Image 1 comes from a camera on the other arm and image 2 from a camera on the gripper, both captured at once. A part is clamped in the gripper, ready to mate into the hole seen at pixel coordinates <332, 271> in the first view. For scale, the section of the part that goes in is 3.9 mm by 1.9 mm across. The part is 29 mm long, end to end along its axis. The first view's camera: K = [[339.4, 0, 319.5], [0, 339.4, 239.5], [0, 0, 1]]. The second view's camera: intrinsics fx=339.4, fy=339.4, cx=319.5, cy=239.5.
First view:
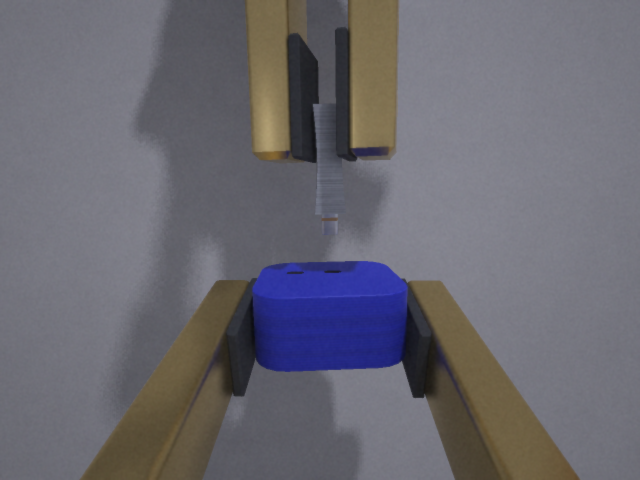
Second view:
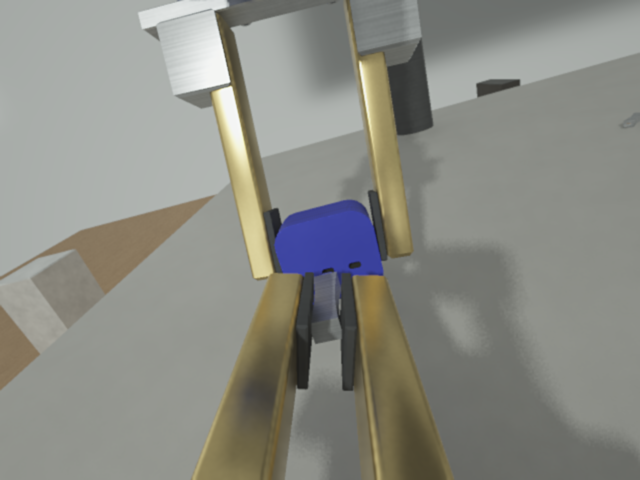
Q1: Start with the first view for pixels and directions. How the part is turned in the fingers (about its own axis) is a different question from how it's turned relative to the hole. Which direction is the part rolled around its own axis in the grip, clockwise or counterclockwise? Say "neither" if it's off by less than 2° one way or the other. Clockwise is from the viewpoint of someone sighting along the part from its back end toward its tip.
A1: Counterclockwise
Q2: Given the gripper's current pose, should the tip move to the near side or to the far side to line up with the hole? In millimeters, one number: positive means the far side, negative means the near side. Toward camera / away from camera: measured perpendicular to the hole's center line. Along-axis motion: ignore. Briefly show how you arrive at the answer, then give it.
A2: The first view: tip at (329, 234), hole at (332, 271)
The second view: tip at (327, 275), hole at (328, 271)
Let g be the gap along the axis, d the offset away from the first view's camera, and s the offset to the right in the first view
s ≈ -0.6 mm
In the first view it looks 9.1 mm out along the axis: 0.97 g + 0.25 d = 9.1
In the second view it looks 1.2 mm out along the axis: 0.44 g + 0.88 d + 0.18 s = 1.2
Solving: g = 10.3 mm, d = -3.7 mm
Answer: 3.7
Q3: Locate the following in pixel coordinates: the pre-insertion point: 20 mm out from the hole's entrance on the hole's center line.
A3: (331, 193)
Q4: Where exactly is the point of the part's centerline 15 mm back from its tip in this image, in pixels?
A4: (329, 171)
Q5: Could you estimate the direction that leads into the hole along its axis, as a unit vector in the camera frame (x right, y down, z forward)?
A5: [0.02, 0.99, 0.16]
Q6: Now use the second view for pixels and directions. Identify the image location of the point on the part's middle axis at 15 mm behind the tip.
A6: (327, 299)
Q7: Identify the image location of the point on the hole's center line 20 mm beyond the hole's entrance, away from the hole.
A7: (327, 301)
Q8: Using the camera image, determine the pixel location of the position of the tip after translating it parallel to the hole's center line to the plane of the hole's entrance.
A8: (327, 261)
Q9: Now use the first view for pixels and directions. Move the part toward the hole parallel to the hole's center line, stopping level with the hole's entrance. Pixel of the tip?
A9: (330, 275)
